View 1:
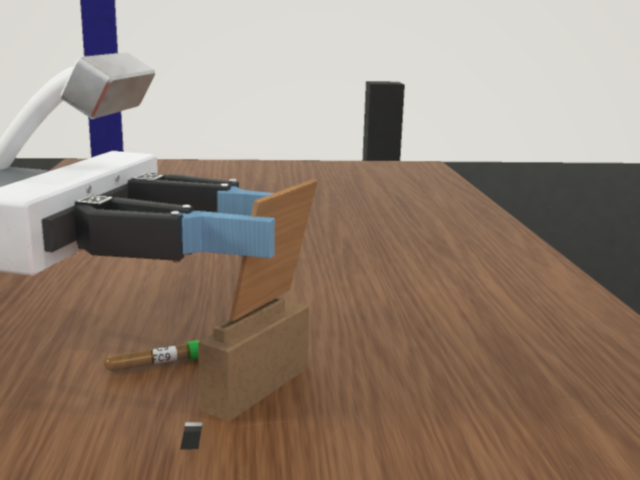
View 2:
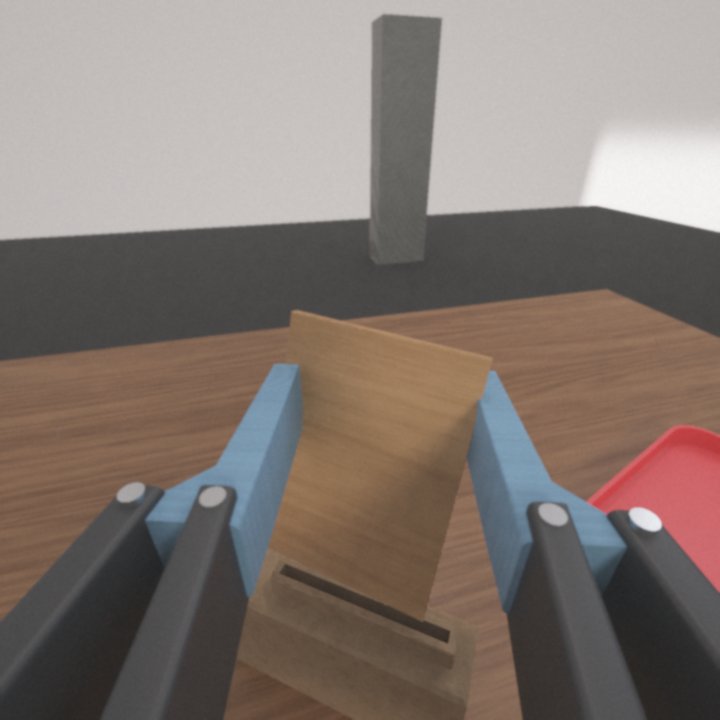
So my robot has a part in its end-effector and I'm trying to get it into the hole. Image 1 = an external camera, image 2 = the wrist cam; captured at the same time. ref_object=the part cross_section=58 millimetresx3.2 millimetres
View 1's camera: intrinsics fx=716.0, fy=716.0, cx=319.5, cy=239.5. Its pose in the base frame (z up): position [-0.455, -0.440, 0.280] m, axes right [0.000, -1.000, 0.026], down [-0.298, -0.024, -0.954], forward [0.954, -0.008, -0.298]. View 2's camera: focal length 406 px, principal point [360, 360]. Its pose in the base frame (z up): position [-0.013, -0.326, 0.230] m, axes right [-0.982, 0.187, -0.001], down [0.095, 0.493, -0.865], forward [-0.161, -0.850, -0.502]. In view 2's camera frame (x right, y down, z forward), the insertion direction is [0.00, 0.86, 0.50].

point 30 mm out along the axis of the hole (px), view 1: [250, 269]
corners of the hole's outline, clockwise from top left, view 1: [218, 327], [275, 298], [280, 299], [223, 328]
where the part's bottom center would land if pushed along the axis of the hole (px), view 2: [340, 585]
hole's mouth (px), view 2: [359, 600]
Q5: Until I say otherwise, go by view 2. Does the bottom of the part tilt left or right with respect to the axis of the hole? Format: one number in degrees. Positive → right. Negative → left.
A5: -9.9
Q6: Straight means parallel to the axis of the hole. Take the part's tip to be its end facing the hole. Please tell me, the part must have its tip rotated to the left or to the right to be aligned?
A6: To the right.
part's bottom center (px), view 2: [340, 578]
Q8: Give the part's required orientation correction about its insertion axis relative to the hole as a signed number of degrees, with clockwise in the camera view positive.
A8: -1.7°
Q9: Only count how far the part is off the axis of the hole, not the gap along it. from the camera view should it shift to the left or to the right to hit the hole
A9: to the right
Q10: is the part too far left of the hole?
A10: yes
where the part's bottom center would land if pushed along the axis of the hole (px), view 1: [261, 309]
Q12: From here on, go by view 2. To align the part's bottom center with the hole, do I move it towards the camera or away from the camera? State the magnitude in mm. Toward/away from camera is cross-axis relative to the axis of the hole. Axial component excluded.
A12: 5.2 mm towards
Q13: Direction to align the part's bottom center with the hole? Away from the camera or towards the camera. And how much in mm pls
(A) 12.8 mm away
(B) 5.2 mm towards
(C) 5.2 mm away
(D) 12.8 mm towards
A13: B
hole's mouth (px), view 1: [251, 312]
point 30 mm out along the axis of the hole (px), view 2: [359, 541]
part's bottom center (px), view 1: [261, 304]
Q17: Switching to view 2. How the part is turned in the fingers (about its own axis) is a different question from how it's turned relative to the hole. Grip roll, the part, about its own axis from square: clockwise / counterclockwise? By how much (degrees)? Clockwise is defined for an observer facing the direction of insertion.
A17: 19.0° clockwise
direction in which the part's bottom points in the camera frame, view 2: [-0.16, 0.95, 0.28]
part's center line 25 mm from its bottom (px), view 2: [351, 514]
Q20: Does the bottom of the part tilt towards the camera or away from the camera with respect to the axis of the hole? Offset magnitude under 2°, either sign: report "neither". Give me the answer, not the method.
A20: towards
